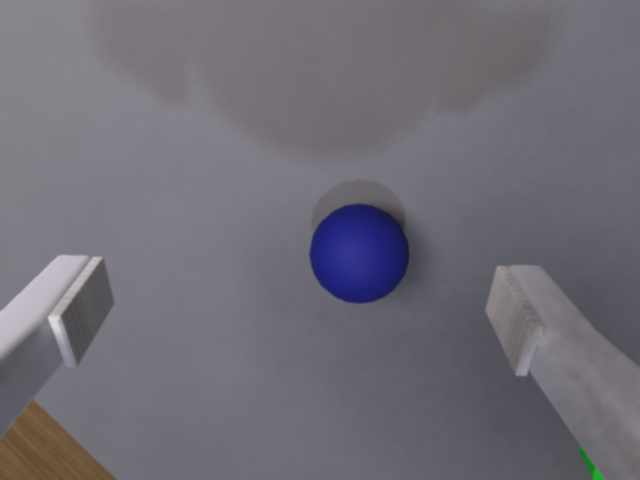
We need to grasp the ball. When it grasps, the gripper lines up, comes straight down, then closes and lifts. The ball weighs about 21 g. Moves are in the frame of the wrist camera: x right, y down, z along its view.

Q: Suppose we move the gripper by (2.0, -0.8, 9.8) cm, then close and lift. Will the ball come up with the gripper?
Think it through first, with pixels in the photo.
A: Open fingertips: (256, 243) and (455, 247)
Their height above the table: 0.9 cm
Way in: clear.
The fingers overlap it by 3.2 cm from their tips.
Width at the pads: 4.1 cm
Once gripped, the pads press on it head-on.
Weight: about 21 g
Center of mass: (359, 253), 0.3 cm horizontally from the middle of where it's gripped
The pads can hold that.
Answer: Yes

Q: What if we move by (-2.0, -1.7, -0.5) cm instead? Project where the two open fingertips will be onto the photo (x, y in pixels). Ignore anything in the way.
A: (9, 201) and (408, 211)

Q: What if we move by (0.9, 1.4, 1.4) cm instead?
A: (168, 331) and (505, 338)
